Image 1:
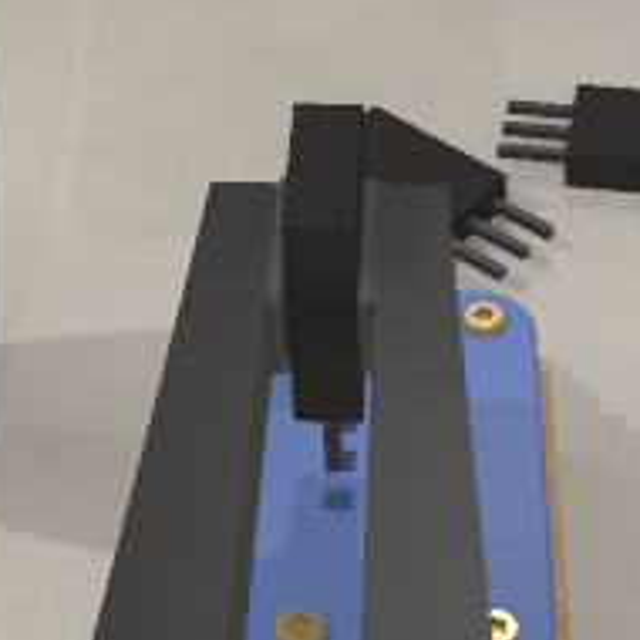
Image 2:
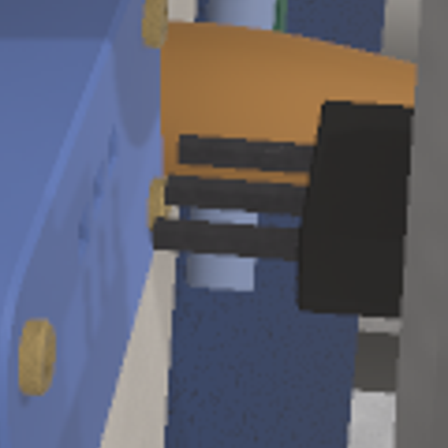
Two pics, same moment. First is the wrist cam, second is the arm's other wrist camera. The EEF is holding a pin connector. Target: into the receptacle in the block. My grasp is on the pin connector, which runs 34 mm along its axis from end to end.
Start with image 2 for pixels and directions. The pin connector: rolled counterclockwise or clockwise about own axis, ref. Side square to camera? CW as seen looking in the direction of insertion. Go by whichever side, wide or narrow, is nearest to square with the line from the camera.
Counterclockwise
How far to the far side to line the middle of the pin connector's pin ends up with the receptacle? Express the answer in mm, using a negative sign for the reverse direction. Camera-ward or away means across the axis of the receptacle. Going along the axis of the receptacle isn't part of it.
-0.2
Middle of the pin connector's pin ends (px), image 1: (336, 426)
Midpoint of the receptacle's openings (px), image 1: (341, 459)
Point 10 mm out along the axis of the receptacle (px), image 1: (337, 392)
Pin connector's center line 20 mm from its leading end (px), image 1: (329, 280)
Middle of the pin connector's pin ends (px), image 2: (166, 189)
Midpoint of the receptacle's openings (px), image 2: (98, 190)
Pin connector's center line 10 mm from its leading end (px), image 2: (315, 201)
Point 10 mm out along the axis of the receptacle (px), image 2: (245, 202)
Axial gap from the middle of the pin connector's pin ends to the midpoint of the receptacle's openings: 4.6 mm
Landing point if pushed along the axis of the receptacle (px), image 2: (99, 184)
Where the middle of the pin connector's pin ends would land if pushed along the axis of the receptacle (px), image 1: (338, 456)
